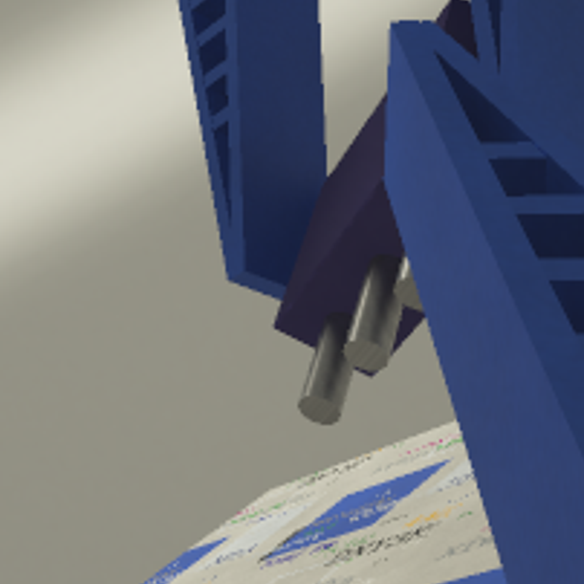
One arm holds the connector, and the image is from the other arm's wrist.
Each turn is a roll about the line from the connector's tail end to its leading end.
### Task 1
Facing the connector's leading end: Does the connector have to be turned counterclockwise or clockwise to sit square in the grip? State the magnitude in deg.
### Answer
Clockwise, 19.4°
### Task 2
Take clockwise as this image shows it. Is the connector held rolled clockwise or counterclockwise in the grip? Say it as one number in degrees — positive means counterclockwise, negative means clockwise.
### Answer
19.4
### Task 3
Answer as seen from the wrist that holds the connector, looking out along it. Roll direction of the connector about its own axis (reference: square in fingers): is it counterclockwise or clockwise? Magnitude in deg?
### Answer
Clockwise, 19.4°
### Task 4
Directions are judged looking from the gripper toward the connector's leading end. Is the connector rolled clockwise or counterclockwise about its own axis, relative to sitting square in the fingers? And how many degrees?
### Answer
Clockwise, 19.4°
